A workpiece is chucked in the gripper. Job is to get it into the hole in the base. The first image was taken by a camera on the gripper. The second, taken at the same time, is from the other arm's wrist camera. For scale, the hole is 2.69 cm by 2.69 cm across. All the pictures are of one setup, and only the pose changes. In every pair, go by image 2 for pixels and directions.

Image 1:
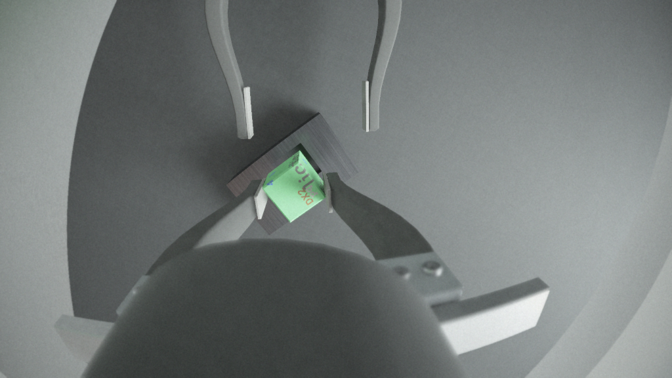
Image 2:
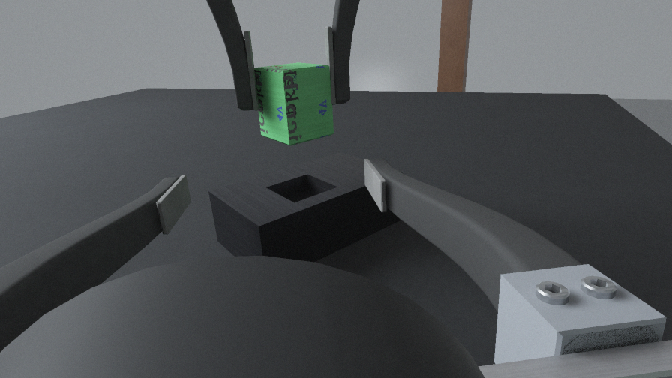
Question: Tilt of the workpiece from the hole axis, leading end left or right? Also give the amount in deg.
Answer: 0 degrees
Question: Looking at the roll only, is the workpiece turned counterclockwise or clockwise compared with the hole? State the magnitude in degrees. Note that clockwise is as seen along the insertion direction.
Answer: 0 degrees
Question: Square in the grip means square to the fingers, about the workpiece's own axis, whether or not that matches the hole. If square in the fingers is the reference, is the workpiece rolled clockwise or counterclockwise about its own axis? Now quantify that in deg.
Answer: Counterclockwise, 31 degrees
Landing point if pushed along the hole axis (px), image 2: [301, 187]
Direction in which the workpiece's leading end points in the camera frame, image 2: [0.05, 0.92, 0.38]

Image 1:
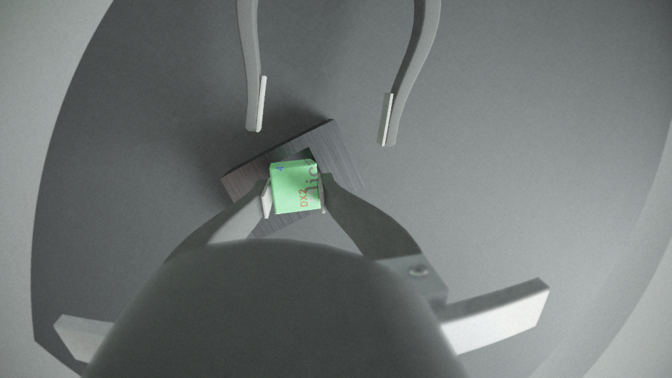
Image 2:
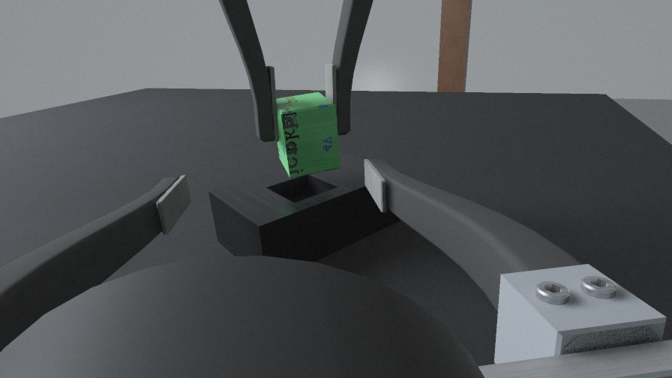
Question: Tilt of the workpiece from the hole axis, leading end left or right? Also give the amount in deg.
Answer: Right, 2 degrees
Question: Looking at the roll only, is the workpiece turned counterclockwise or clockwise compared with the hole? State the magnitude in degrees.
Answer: Clockwise, 21 degrees
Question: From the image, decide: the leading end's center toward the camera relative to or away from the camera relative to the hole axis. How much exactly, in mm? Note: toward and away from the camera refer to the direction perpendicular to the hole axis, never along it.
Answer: Away, 3.3 mm
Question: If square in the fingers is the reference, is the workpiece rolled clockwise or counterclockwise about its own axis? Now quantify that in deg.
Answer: 0 degrees
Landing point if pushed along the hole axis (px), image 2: [310, 184]
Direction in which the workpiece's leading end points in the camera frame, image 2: [0.08, 0.88, 0.47]

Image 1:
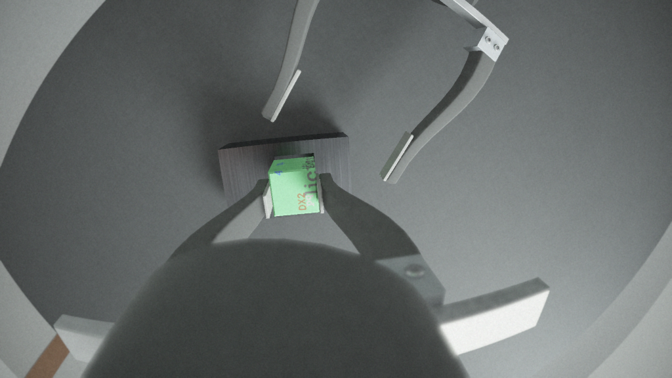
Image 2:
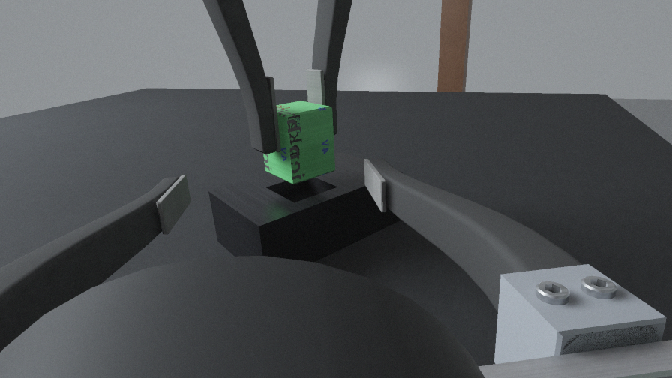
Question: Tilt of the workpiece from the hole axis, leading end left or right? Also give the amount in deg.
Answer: 0 degrees
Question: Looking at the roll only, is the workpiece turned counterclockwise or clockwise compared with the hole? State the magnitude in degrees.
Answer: 0 degrees
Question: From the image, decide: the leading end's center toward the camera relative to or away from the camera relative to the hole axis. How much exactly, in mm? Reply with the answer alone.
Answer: 0.0 mm
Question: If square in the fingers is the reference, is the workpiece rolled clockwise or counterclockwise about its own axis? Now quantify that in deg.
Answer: 0 degrees
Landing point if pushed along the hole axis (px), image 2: [301, 187]
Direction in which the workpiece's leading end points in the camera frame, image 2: [0.05, 0.92, 0.38]
